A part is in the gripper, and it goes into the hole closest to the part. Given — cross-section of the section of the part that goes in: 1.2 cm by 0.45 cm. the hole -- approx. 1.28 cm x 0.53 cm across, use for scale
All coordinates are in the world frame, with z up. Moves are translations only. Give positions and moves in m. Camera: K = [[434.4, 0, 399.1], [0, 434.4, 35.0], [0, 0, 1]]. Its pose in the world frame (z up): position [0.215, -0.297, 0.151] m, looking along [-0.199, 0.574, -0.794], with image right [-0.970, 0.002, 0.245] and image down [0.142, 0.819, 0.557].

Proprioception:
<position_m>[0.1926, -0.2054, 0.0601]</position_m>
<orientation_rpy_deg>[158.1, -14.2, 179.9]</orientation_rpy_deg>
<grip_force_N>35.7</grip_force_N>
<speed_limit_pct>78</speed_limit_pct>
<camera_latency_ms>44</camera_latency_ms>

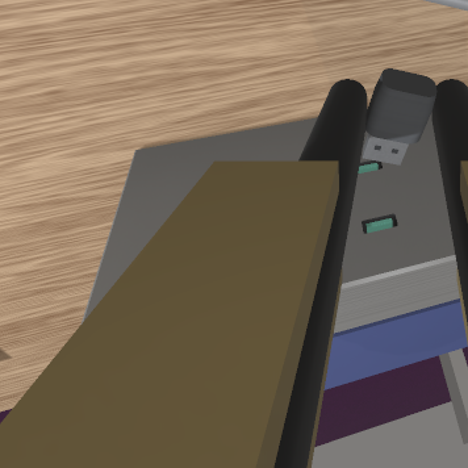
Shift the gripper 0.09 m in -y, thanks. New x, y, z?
[0.1926, -0.2954, 0.0601]
